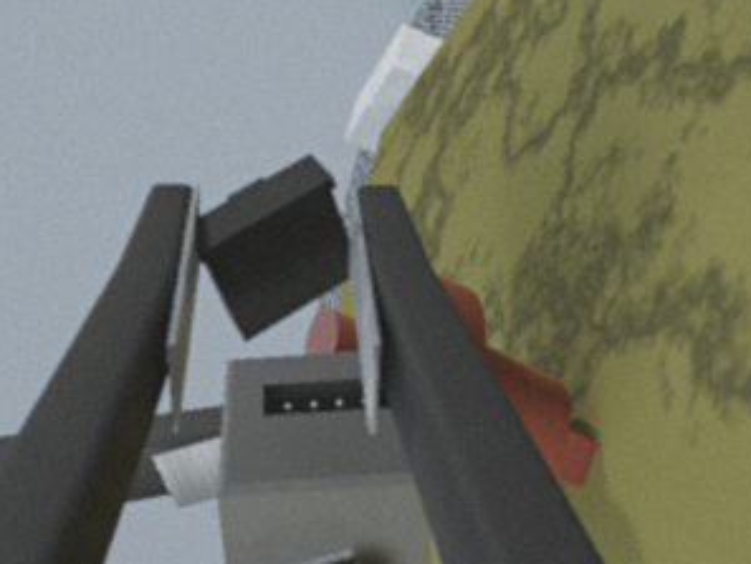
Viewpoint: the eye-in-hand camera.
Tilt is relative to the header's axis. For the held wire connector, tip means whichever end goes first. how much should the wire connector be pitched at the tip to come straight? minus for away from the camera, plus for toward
+10°
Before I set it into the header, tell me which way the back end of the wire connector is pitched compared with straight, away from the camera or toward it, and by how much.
Toward the camera by 10°
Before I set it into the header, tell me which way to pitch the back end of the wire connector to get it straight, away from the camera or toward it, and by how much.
Away from the camera by 10°
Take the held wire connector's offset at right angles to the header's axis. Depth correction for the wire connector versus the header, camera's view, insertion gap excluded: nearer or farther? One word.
farther
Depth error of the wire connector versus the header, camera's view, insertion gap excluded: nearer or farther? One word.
nearer
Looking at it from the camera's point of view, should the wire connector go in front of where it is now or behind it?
behind
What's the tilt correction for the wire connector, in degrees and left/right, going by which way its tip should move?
13° left
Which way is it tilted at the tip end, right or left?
right
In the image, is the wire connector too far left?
Yes
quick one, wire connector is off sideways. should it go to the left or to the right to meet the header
to the right
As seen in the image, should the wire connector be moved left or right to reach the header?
Right
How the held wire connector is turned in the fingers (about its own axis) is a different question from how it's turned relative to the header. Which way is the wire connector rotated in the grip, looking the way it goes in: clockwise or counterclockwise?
counterclockwise
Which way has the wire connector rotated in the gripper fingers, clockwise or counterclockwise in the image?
Counterclockwise
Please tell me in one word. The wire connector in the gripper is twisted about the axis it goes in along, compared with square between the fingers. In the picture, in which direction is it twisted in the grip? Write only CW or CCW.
CCW
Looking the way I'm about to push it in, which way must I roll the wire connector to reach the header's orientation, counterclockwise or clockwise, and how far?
Clockwise, 24°.
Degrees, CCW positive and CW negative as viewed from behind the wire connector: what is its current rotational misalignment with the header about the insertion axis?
24°
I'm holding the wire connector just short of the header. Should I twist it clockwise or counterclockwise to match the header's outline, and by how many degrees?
Clockwise, 24 degrees.
